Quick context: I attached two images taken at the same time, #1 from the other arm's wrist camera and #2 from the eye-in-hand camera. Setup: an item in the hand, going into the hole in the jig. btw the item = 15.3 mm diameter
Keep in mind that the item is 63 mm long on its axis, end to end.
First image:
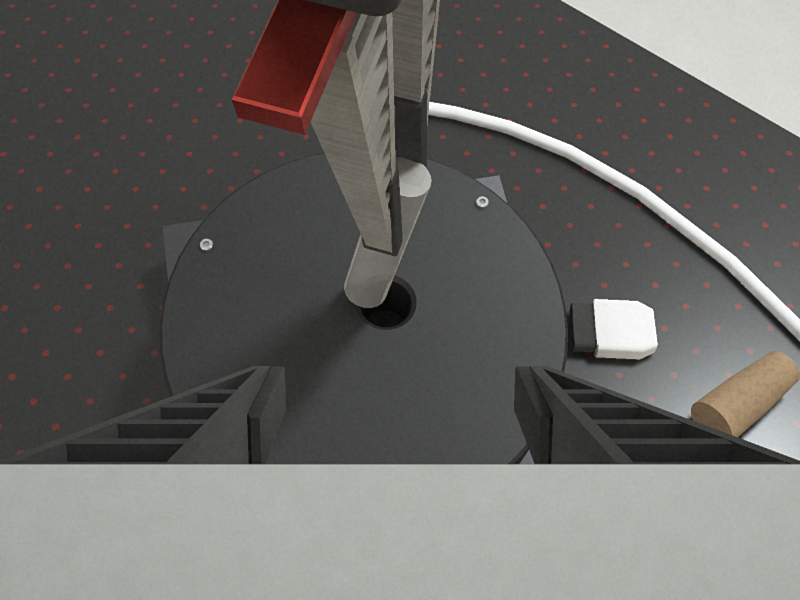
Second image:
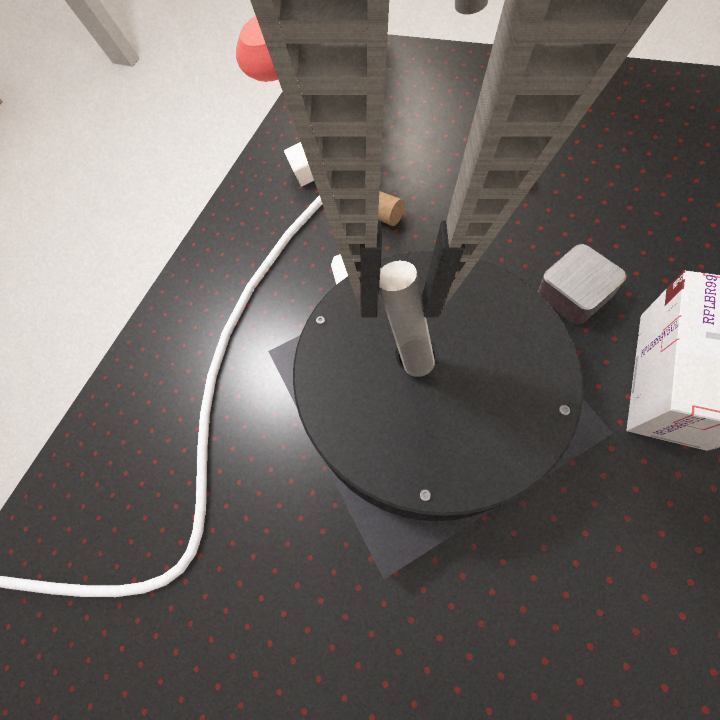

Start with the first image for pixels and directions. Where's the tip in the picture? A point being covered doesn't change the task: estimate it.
x=364, y=290
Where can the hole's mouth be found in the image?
x=385, y=301
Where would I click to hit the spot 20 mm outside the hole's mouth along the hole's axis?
x=387, y=276
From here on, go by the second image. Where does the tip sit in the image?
x=419, y=364
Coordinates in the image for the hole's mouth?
x=416, y=354
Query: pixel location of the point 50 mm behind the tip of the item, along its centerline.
x=402, y=297
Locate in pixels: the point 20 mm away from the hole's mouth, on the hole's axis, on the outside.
x=419, y=335
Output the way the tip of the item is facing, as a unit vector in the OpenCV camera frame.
[0.25, 0.54, 0.80]
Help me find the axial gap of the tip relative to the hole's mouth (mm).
5 mm
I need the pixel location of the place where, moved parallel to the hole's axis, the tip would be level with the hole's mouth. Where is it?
x=418, y=368
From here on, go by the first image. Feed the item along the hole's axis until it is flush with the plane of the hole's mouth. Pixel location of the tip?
x=364, y=296
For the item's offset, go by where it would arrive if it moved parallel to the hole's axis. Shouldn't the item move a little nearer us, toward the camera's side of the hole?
Yes
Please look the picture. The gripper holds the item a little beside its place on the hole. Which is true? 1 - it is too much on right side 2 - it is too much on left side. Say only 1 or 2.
2
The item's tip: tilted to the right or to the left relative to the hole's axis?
Left
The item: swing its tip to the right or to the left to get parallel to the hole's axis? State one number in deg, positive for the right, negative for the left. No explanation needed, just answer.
11
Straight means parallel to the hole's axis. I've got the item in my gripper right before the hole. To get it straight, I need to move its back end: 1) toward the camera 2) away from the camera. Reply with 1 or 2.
1
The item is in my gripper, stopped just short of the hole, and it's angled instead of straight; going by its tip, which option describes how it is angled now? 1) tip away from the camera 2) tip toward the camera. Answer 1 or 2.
2
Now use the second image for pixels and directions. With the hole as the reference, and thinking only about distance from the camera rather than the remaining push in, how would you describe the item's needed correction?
Further from the camera
